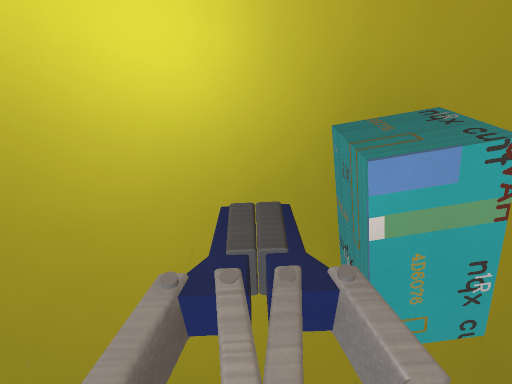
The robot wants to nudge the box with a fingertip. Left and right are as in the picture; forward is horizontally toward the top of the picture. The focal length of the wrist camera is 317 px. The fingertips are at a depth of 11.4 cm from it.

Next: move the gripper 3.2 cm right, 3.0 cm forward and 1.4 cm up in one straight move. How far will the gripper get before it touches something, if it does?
About 2.4 cm
